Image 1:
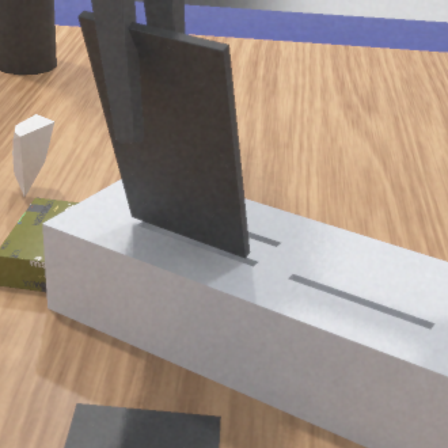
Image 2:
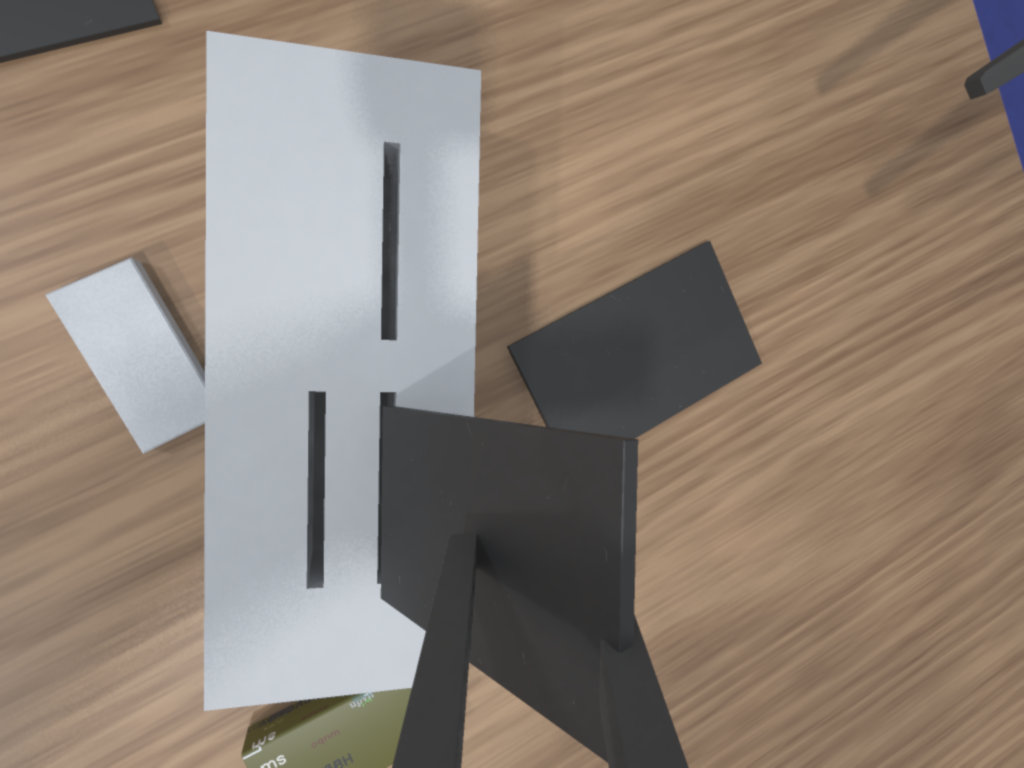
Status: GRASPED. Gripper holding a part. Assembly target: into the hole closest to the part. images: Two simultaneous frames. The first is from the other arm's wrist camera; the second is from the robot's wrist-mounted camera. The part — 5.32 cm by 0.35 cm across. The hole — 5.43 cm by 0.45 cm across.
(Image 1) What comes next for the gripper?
Tilt the part's tail end 10° right and 19° to the far side, pivoting on its tip. Shift the part 2.8 mm right and 1.6 mm to the near side. Then push it straight in.
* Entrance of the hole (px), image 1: (195, 242)
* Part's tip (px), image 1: (188, 234)
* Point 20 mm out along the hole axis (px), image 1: (198, 196)
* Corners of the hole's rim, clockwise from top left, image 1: (136, 225), (142, 221), (259, 261), (253, 266)
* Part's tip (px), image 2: (387, 502)
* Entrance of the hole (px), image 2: (386, 488)
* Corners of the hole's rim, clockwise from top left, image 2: (379, 391), (396, 391), (393, 582), (377, 584)
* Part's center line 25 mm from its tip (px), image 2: (431, 520)
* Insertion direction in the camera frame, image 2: [-0.26, -0.05, 0.97]
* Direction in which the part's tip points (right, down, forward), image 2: [-0.59, -0.03, 0.80]
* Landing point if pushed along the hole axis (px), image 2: (386, 499)
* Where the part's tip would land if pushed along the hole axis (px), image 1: (188, 240)
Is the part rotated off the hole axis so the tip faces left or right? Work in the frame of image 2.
Left
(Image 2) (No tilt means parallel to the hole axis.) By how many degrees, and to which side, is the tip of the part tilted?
21° to the left
